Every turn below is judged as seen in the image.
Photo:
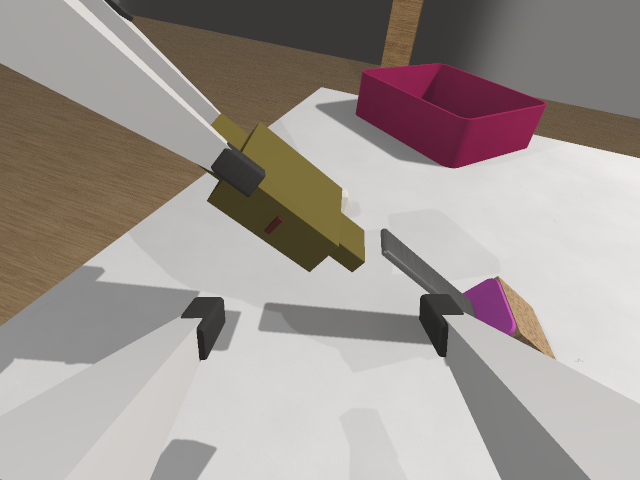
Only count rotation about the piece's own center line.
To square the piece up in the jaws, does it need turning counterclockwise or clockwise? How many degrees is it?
counterclockwise, 20 degrees
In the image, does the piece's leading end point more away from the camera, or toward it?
away
